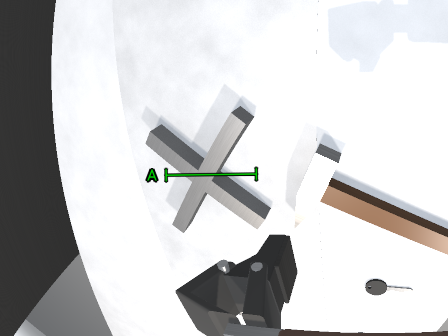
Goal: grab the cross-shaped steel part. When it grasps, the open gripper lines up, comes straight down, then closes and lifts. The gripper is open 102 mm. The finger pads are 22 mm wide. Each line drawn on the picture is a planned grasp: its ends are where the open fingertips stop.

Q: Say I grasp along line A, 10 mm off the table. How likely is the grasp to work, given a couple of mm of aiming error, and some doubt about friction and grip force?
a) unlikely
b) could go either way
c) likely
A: c
